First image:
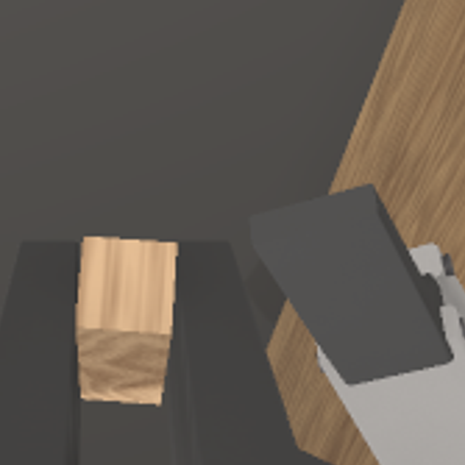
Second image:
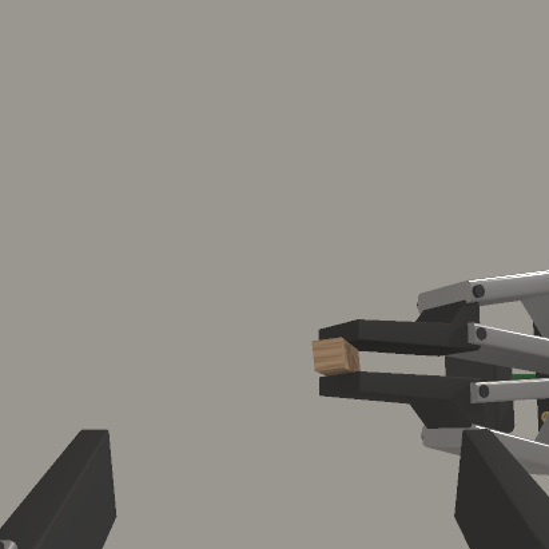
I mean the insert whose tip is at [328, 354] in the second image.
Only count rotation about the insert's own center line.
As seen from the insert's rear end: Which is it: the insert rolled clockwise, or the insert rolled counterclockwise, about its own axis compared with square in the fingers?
clockwise
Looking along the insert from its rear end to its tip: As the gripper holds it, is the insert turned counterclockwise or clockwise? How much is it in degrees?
clockwise, 4°
